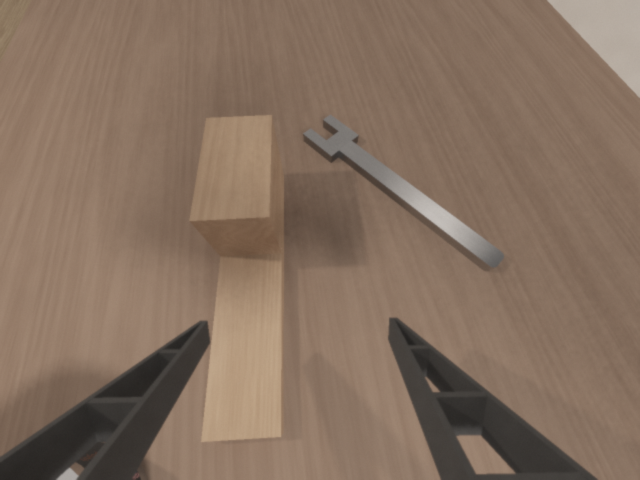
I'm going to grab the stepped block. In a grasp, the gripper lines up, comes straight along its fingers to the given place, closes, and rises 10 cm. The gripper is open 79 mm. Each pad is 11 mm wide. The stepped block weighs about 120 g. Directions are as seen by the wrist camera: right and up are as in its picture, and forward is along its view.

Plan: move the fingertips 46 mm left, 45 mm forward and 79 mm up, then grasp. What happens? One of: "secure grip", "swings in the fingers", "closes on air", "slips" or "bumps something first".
secure grip
